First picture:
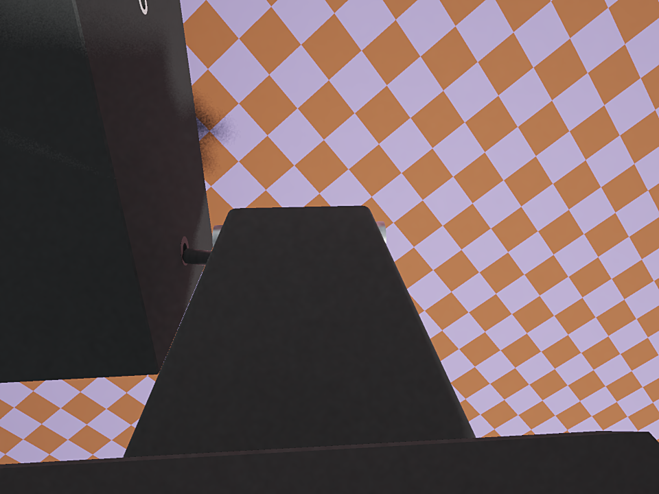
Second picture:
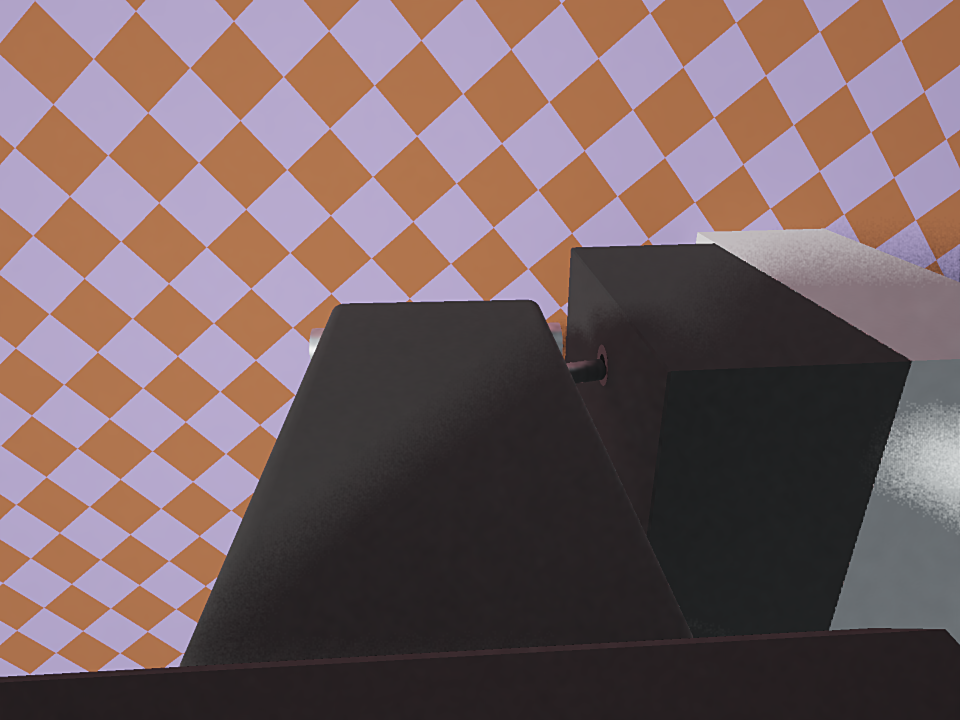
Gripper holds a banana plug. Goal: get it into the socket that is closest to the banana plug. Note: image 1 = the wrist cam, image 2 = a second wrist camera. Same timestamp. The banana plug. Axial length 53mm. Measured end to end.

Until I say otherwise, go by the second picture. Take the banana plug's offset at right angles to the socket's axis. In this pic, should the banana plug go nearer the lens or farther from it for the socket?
Farther
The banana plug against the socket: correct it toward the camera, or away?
away
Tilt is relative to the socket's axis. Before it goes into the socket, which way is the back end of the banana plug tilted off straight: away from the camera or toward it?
The back end is tilted 15° toward the camera.
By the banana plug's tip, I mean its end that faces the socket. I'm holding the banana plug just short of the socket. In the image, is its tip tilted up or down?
Up
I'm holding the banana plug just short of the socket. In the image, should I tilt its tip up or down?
Down
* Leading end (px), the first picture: [185, 255]
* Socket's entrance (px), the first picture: [184, 251]
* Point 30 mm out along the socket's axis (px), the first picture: [296, 246]
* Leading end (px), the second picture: [602, 368]
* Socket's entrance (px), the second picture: [602, 365]
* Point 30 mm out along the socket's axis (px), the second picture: [445, 371]
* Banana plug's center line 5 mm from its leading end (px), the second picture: [579, 372]
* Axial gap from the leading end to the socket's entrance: 0.5 mm
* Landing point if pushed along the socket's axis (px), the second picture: [605, 368]
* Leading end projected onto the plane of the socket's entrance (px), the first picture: [183, 255]
